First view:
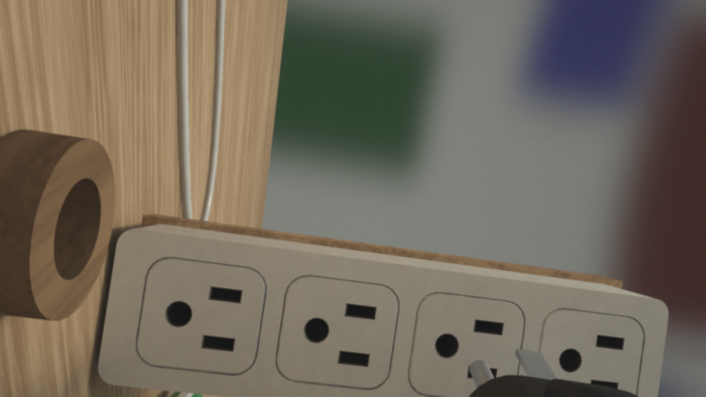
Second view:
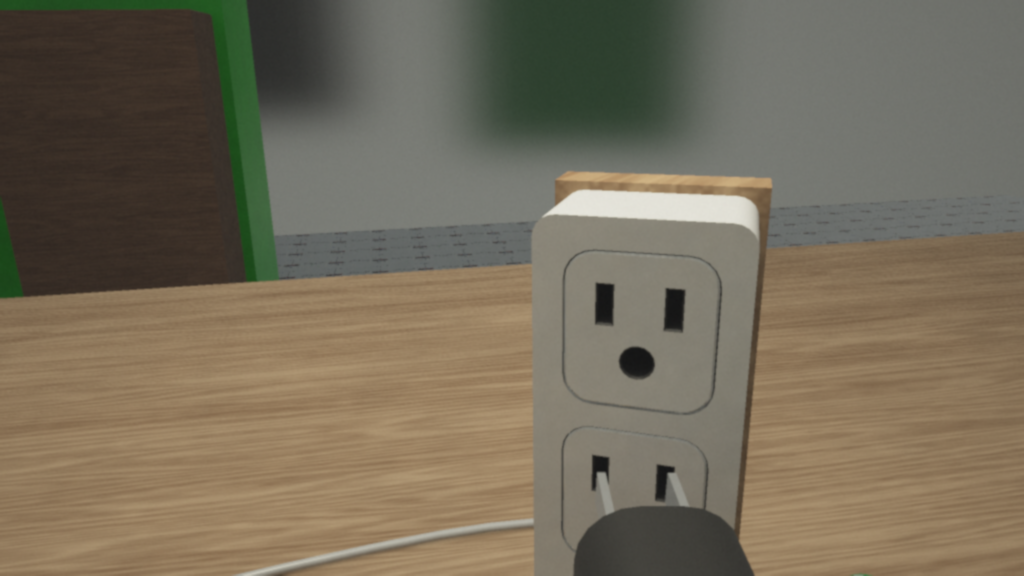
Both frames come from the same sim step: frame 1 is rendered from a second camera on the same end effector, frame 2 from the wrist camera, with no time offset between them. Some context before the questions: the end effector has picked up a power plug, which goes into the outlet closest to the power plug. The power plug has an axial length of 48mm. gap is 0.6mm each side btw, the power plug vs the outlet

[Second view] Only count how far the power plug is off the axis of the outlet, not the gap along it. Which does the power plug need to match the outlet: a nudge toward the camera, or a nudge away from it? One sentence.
It needs a nudge away from the camera.
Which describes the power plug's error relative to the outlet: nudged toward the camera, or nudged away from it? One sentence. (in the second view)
It's nudged toward the camera.
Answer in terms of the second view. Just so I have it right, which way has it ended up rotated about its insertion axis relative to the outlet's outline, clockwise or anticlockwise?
Clockwise
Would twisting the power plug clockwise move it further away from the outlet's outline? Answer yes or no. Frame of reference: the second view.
Yes
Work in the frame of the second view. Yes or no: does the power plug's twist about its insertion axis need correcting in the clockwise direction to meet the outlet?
No
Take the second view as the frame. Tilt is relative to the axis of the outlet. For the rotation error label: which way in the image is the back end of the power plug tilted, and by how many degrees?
Right, 18°
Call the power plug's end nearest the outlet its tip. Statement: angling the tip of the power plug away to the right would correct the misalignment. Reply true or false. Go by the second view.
true
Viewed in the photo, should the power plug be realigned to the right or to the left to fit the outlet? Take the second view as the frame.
Left
